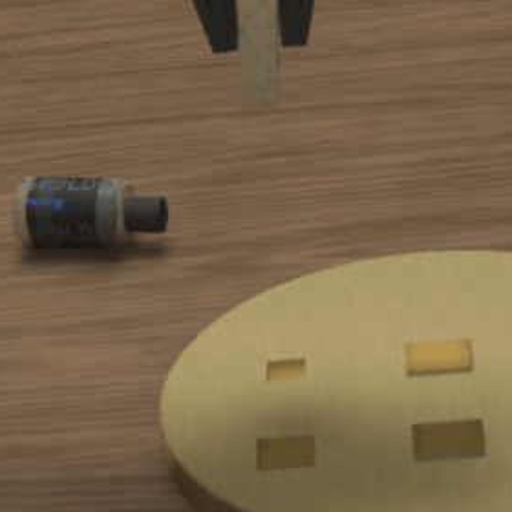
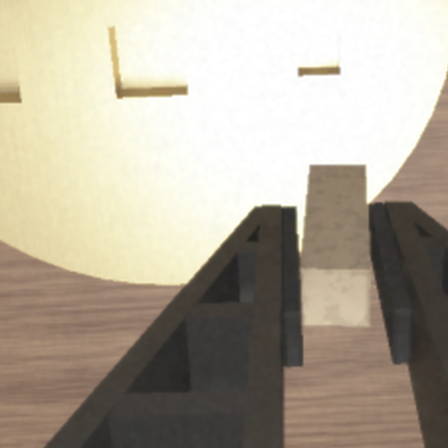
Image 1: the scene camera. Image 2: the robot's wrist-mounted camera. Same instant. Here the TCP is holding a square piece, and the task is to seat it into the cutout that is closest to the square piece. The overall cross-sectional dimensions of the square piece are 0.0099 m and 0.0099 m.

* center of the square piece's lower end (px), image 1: x=259, y=101
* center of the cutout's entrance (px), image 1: x=286, y=369
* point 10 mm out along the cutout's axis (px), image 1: x=283, y=339
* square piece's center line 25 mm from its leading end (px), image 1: x=257, y=5
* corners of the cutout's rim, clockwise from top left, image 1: x=266, y=361, x=305, y=358, x=305, y=378, x=266, y=381
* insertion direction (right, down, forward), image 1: [0.10, 0.78, 0.62]
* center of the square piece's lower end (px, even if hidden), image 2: x=337, y=187
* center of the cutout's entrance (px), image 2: x=318, y=55
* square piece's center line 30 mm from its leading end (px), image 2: x=334, y=291
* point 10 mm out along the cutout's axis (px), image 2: x=320, y=64
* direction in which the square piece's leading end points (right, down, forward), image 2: [0.06, -0.48, 0.88]
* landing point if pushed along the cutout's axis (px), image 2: x=318, y=69
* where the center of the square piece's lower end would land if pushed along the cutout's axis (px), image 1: x=286, y=362
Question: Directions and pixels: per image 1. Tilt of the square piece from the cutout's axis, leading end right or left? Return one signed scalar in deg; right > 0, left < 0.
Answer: -5
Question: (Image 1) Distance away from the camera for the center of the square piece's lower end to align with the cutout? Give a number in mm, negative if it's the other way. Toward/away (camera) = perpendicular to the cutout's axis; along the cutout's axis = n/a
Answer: -3.9
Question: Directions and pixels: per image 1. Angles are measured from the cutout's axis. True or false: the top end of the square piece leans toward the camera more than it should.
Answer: False
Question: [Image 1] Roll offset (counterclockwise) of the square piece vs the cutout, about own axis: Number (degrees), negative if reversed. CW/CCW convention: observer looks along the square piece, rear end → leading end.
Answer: -1
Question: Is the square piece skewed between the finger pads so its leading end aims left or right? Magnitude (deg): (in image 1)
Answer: left, 4°
